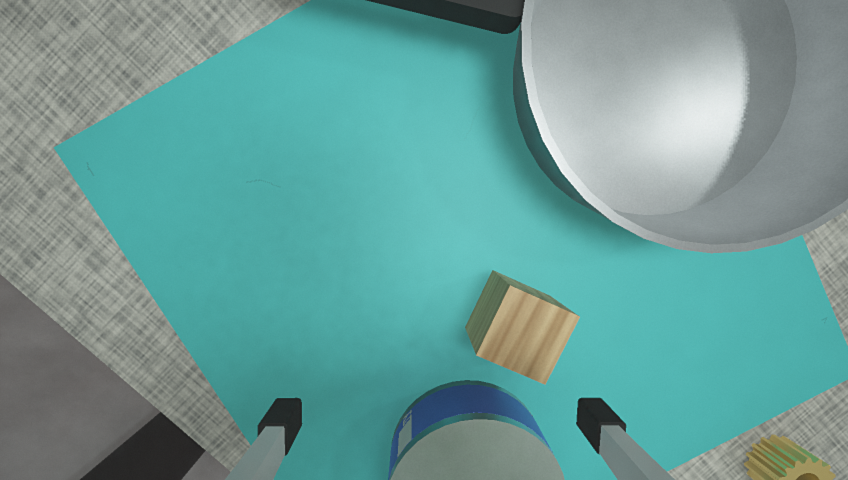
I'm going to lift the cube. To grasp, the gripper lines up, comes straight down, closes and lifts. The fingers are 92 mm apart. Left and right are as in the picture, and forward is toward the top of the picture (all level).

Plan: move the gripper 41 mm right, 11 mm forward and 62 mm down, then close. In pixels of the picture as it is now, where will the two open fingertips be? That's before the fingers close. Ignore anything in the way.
[421, 317] and [601, 318]

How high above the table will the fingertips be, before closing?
11 mm

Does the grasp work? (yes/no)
yes

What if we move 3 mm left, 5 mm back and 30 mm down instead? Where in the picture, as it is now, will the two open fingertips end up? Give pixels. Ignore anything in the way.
[317, 379] and [536, 379]
